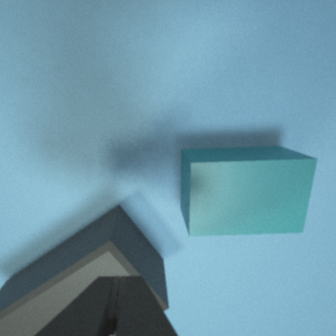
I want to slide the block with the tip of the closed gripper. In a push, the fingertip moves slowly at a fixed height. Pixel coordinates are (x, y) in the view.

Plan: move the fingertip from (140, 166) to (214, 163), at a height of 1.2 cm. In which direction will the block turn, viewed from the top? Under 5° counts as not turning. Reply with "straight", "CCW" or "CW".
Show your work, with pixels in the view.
In the view, it goes mostly right.
The center of mass is at (237, 188). Projected to the push's height, it's at (233, 184).
The push's line passes above the center of mass.
Pushing right, above the center of mass, turns it clockwise.
Answer: CW
